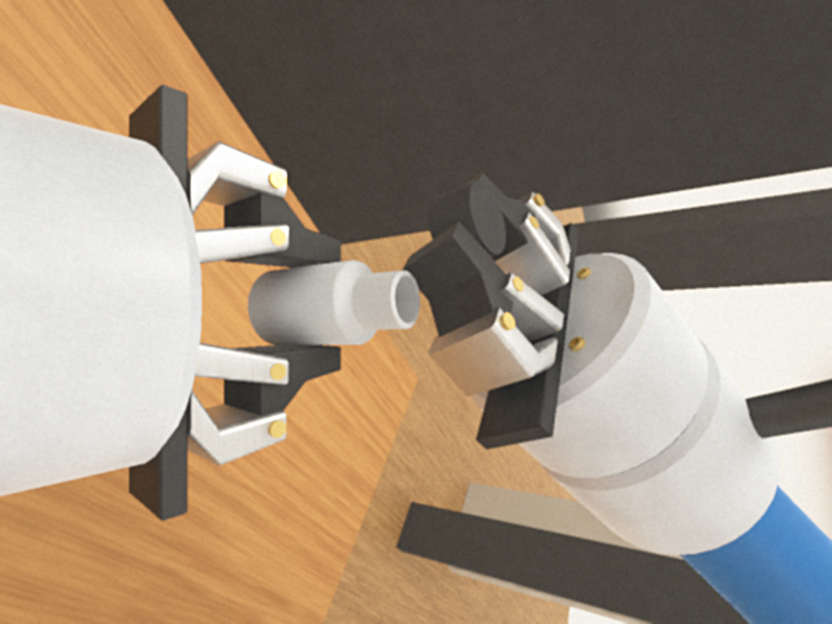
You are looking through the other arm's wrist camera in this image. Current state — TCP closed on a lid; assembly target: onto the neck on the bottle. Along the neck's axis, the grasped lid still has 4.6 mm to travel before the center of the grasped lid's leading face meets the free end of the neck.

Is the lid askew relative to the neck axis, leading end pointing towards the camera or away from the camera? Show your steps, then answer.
If it were straight, the lid would be seen about 67° from end-on
It's seen about 62° from end-on
Its rear end leans 67 - 62 = 5° towards the camera, so its leading end points away from the camera
So: Away
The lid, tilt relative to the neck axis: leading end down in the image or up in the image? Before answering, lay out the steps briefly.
Leading end at [447, 231]
10 mm back along its center line: [475, 222]
If it were straight, that would be at [478, 227]
The difference has a component of 5.6 px up in the image
At about 3.35 px/mm, that's 5.6 / 3.35 = 1.7 mm
Its rear end leans asin(1.7 / 10) = 10° that way, so its leading end points down in the image
So: Down
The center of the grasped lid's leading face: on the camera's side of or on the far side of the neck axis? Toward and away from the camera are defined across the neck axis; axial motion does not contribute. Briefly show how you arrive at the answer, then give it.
Leading end at [447, 231], neck at [406, 299]
Gap along the axis ≈ 4.6 mm
Pushed straight on, it lands at [434, 233]
Its miss has a component of 34.0 px away from the camera
Scale that way ≈ 1.5 px/mm
Offset = 34.0 / 1.5 = 22.7 mm
So: Far side
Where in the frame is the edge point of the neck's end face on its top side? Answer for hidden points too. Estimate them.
[403, 270]
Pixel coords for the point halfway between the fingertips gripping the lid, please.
[443, 219]
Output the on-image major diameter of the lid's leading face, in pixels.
72 px
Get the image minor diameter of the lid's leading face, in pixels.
33 px
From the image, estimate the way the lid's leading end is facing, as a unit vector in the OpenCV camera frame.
[-0.80, 0.19, 0.57]
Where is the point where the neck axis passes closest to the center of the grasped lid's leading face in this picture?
[421, 298]
